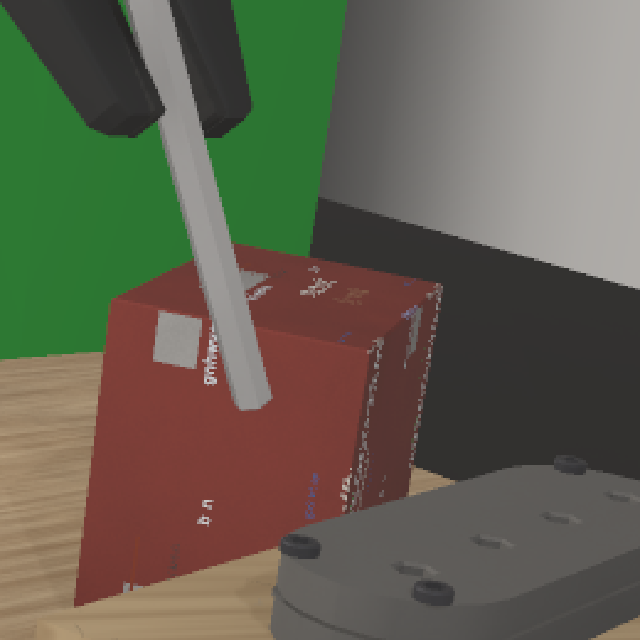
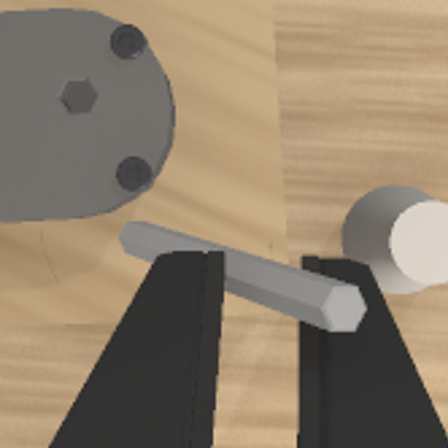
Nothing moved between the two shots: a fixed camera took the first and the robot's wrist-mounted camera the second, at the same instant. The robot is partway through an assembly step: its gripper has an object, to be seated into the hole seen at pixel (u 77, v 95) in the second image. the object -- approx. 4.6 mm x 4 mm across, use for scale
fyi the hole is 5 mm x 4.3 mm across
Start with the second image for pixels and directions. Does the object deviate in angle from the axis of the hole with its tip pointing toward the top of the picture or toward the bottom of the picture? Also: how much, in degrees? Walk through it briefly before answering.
Tip at [134, 237]
50 mm back along its center line: [323, 301]
If it were straight, that would be at [78, 241]
The difference has a component of 62.0 px toward the bottom of the picture
At about 11.35 px/mm, that's 62.0 / 11.35 = 5.5 mm
Its tail end leans asin(5.5 / 50) = 6° that way, so its tip points toward the top of the picture
Answer: Up, 6 degrees

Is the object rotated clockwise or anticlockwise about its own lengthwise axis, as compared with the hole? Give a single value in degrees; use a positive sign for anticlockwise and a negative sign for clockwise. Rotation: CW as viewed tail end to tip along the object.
-6

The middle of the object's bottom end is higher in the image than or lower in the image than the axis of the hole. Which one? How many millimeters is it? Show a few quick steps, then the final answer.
Tip at [134, 237], hole at [77, 95]
Gap along the axis ≈ 16.0 mm
Pushed straight in, it lands at [145, 236]
Its miss has a component of 140.6 px toward the bottom of the picture
Scale that way ≈ 7.25 px/mm
Offset = 140.6 / 7.25 = 19.4 mm
Answer: Lower, 19.4 mm

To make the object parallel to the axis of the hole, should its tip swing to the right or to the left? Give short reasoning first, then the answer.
Tip at [134, 237]
50 mm back along its center line: [323, 301]
If it were straight, that would be at [78, 241]
The difference has a component of 242.0 px to the right
At about 11.22 px/mm, that's 242.0 / 11.22 = 21.6 mm
Its tail end leans asin(21.6 / 50) = 26° that way, so its tip points to the left
Answer: Right

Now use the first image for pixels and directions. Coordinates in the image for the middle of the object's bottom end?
[253, 401]

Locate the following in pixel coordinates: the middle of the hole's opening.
[414, 569]

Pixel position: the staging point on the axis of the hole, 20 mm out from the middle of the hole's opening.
[442, 404]

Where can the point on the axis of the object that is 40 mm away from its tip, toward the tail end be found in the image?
[166, 76]

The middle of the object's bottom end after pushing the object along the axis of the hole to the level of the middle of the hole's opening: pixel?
[234, 533]
